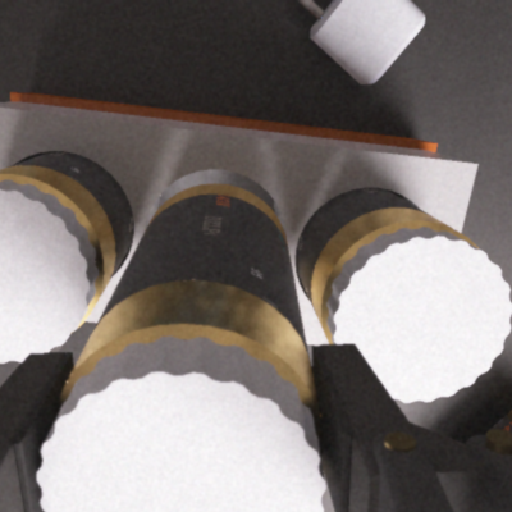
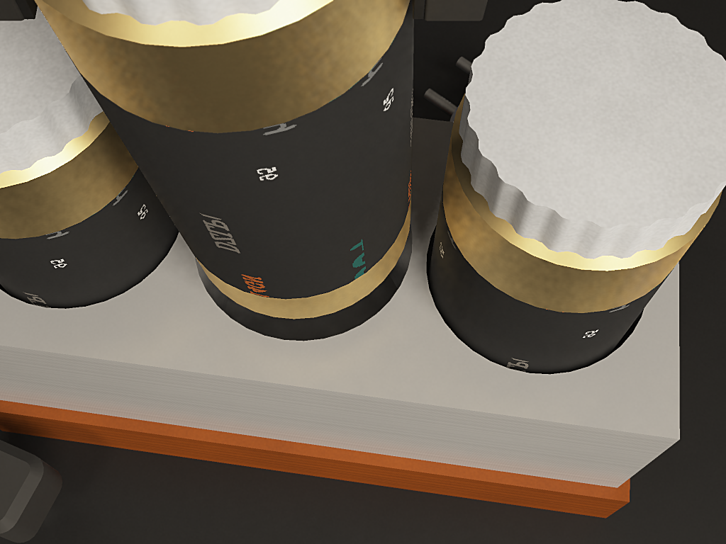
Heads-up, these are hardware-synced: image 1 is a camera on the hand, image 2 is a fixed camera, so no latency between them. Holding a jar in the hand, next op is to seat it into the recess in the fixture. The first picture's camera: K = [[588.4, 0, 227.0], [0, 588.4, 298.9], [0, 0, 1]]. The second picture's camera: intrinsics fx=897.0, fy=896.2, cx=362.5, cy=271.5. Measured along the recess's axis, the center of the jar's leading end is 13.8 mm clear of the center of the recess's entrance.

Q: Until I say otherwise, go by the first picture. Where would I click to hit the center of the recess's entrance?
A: [215, 241]
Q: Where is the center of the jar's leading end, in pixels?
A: [215, 253]
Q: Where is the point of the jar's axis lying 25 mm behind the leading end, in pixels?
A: [212, 279]
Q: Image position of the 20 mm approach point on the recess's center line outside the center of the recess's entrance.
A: [215, 255]
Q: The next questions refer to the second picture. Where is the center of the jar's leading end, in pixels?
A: [300, 215]
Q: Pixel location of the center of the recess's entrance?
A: [303, 238]
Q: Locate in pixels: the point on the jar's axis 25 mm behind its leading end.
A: [287, 168]
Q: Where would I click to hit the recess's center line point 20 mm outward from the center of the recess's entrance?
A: [298, 199]
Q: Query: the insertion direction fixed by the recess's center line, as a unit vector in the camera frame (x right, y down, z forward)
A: [0.00, 0.42, 0.91]
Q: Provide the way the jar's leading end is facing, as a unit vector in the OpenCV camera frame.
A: [0.05, 0.34, 0.94]
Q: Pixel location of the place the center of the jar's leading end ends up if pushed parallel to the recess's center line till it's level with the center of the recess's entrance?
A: [304, 242]
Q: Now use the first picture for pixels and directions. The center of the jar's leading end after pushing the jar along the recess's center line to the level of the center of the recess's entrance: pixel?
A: [216, 244]
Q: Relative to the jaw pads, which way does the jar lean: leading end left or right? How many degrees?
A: 3° right
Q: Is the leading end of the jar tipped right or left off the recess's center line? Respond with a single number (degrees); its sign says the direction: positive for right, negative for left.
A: 2
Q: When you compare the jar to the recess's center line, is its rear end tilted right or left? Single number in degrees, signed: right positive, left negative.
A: -2
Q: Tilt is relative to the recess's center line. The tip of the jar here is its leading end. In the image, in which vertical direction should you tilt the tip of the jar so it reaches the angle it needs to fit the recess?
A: Down
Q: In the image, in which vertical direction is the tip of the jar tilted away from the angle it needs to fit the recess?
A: Up
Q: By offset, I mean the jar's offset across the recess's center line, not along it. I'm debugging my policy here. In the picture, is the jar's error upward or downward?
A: Downward
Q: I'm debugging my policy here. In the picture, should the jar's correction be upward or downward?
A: Upward
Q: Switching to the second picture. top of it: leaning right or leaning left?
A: left
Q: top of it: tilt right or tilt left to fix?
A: right
